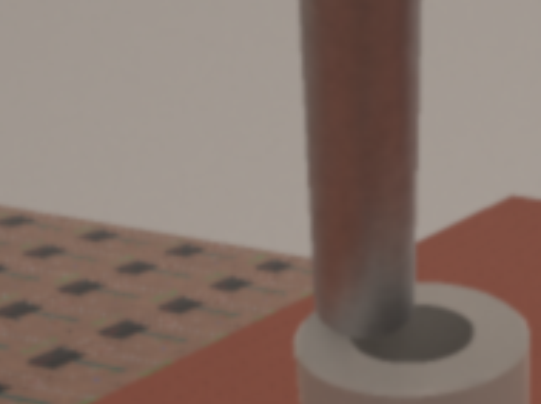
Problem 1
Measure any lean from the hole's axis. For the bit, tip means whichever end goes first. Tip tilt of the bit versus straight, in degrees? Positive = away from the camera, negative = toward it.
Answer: +18°
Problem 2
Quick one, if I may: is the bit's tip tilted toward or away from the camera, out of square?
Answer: Away
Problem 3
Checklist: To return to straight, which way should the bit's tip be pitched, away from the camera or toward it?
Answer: The tip should be pitched 18° toward the camera.
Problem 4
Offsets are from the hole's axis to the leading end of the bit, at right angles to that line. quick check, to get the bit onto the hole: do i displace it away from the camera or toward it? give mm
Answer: toward the camera, 2.3 mm
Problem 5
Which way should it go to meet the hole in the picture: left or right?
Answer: Right
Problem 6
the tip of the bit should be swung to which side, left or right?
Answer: right
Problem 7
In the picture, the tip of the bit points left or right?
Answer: left
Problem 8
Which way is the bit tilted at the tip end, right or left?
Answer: Left
